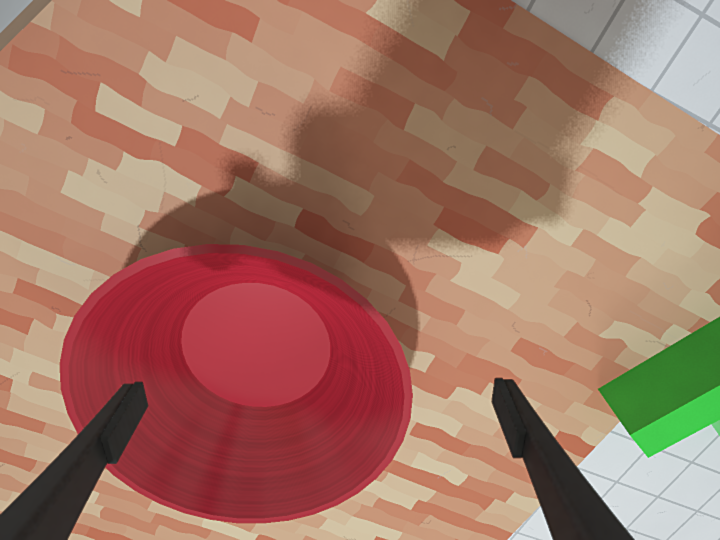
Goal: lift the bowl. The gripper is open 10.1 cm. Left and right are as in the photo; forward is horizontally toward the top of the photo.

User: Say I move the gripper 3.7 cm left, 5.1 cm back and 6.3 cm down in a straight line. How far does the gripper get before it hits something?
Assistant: About 8.7 cm
